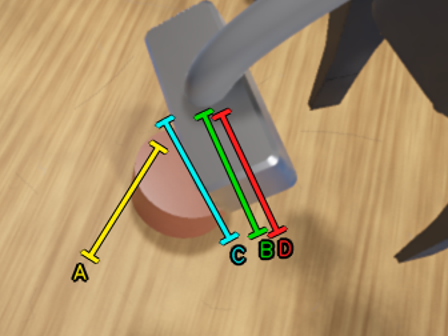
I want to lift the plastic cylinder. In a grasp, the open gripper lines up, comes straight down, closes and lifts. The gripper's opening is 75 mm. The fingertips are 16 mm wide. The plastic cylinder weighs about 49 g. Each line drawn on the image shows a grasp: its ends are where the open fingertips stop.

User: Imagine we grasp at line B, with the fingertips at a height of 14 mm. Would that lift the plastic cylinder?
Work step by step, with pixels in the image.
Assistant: Open fingertips: [203, 114] and [257, 233]
Way in: clear.
The fingers overlap it by 10 mm from their tips.
They meet a corner or a slope.
That's too steep for friction to hold.
Answer: No.
